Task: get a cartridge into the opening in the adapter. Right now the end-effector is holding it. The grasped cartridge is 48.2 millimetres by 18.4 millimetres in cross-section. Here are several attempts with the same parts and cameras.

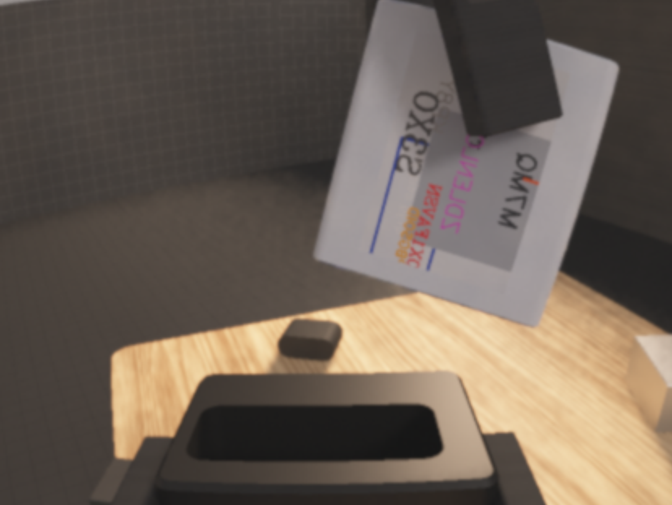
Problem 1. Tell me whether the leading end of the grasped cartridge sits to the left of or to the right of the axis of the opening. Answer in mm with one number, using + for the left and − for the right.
-23.8
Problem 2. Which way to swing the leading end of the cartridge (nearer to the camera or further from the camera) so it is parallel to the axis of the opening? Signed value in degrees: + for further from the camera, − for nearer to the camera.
1
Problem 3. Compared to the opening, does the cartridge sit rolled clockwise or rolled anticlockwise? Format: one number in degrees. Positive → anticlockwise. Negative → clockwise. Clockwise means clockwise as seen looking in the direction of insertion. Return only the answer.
-14
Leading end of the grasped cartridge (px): [428, 284]
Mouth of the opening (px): [314, 431]
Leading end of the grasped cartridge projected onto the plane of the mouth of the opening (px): [424, 397]
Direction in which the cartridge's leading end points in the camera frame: [-0.24, 0.92, 0.29]

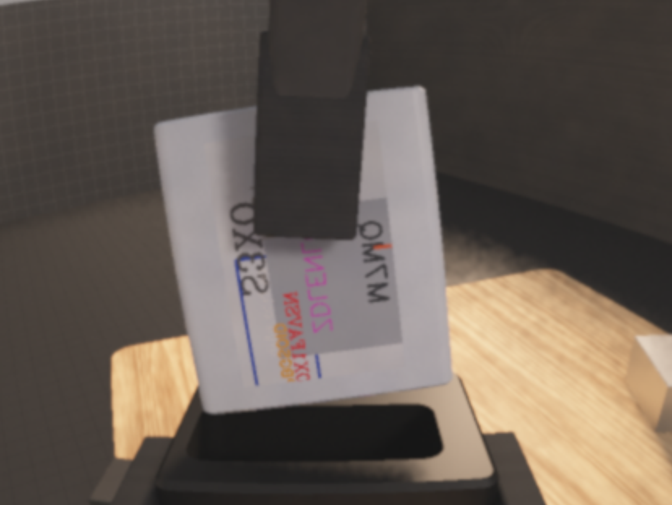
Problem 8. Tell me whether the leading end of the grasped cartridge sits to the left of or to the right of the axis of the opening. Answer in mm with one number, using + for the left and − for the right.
-2.9
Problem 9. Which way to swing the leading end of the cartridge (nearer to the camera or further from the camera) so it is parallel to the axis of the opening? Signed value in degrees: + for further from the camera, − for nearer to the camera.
6
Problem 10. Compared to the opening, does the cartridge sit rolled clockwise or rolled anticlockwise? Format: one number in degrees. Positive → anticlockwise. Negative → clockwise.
2
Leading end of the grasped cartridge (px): [327, 384]
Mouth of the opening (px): [314, 431]
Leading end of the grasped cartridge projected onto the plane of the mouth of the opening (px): [329, 431]
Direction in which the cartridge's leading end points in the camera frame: [0.12, 0.97, 0.21]

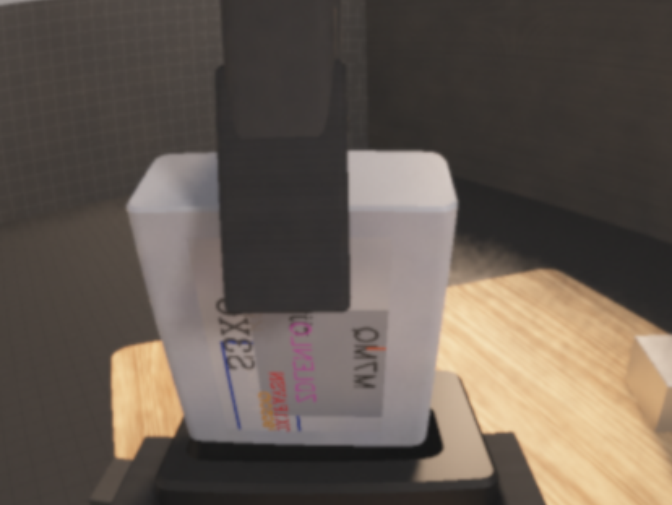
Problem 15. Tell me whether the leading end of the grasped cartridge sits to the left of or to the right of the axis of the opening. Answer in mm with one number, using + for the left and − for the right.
1.3
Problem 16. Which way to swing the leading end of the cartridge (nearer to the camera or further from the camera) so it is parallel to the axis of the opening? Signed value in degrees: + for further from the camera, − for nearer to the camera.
-20
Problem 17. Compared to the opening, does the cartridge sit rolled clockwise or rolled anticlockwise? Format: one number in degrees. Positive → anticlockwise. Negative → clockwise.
-1
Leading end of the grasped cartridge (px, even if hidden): [307, 410]
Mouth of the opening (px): [314, 431]
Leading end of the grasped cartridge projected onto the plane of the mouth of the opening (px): [308, 426]
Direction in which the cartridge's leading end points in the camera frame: [0.00, 0.78, 0.62]

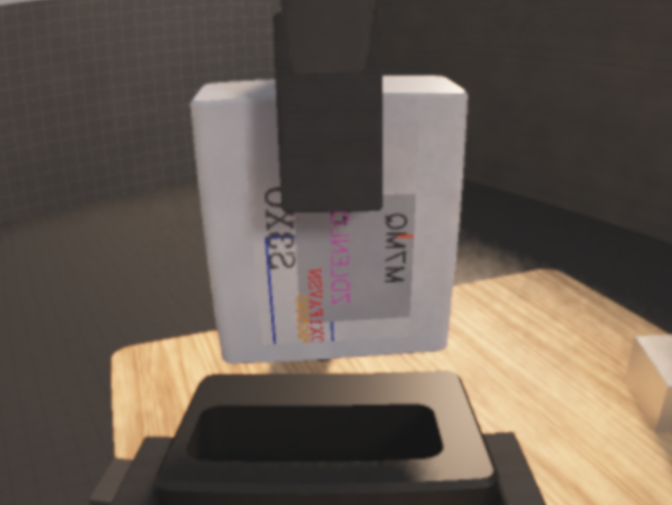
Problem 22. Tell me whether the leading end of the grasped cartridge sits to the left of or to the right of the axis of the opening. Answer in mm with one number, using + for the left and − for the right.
-4.7
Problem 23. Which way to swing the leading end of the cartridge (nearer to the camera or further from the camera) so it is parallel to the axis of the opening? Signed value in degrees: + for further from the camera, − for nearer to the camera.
-11
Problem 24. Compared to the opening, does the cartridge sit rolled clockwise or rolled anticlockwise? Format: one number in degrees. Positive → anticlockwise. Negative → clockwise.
5
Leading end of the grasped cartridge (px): [333, 335]
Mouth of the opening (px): [314, 431]
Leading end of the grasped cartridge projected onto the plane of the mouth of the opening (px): [334, 397]
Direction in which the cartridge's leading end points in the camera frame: [0.01, 0.87, 0.49]
